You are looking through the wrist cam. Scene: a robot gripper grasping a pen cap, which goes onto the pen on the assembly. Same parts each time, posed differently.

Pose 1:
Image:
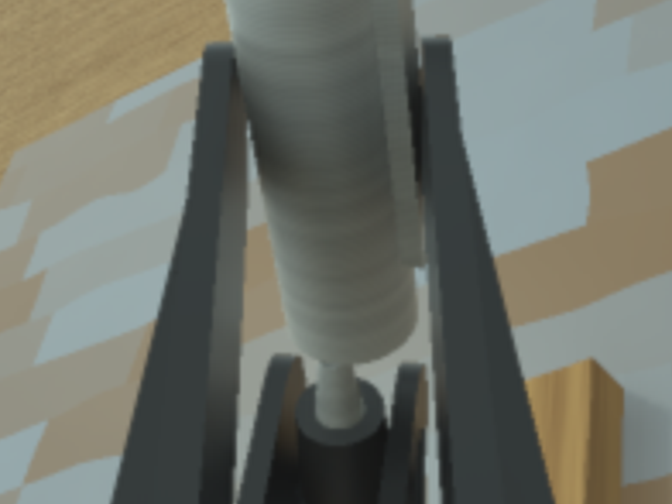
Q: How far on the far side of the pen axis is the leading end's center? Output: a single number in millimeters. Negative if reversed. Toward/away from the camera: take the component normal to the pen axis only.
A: 0.9
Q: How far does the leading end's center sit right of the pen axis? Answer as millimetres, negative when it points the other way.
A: 2.5
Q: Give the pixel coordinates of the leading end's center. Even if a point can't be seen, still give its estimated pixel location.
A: (352, 316)
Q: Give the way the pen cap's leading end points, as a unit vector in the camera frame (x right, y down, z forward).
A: [0.10, 0.74, 0.66]

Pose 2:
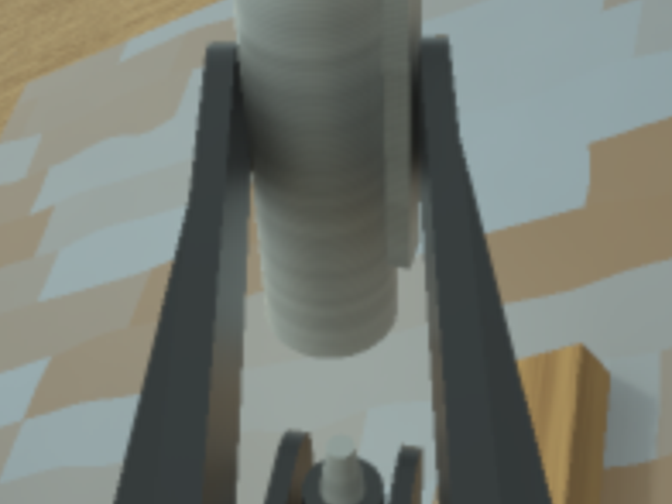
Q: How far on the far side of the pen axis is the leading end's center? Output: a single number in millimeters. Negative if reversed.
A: 0.0
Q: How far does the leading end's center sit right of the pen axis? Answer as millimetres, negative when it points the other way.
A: 0.0
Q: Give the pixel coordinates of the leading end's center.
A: (332, 308)
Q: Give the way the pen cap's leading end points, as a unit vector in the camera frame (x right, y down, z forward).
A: [0.03, 0.71, 0.70]
